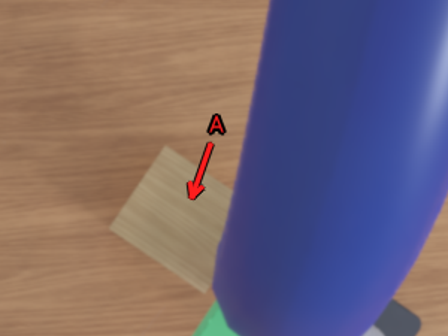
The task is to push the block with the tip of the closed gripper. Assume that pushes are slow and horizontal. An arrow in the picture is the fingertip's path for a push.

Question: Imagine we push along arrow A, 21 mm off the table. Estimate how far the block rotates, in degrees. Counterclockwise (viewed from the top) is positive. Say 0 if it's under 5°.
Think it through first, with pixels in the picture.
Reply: The push goes from (210, 144) to (192, 196).
In the picture, it goes mostly down.
The center of mass is at (184, 220).
The push's line passes through the center of mass.
Pushing down, through the center of mass, slides it with almost no turn.
Answer: 0
